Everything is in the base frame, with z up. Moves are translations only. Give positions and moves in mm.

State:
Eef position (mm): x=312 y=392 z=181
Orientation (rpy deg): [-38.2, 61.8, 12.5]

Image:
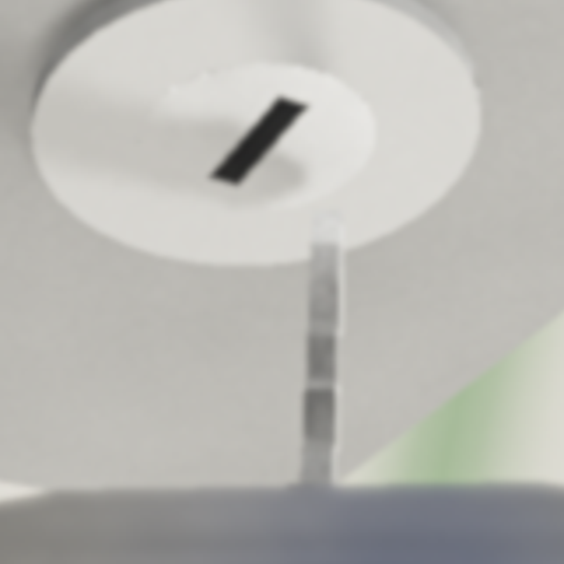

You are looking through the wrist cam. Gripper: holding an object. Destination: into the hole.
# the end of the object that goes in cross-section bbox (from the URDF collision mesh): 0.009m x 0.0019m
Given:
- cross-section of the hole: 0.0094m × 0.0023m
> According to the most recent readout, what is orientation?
[-38.2, 61.8, 12.5]
